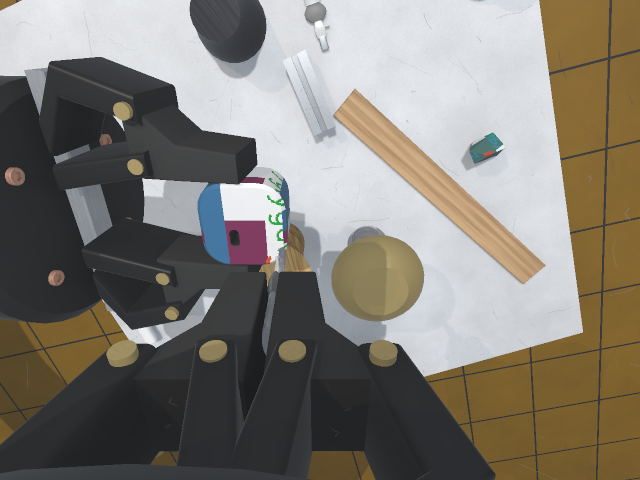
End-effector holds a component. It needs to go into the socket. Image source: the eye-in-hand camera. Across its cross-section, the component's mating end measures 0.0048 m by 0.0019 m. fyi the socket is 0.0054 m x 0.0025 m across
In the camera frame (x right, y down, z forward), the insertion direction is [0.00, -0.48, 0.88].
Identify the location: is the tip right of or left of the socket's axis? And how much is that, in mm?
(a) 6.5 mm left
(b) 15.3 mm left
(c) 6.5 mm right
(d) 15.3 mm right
d
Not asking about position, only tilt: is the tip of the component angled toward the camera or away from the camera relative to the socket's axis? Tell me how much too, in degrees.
0°
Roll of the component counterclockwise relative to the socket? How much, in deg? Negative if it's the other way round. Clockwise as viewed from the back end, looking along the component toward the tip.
0
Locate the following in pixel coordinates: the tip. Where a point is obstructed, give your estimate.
(282, 253)
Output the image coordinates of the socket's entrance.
(234, 238)
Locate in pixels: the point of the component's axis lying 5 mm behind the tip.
(281, 262)
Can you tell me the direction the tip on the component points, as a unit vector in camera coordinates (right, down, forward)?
[0.00, -0.48, 0.88]
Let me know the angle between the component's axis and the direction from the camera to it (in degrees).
31°
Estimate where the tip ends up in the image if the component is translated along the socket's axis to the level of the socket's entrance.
(284, 246)
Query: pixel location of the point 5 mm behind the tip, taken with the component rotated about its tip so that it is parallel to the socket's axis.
(281, 262)
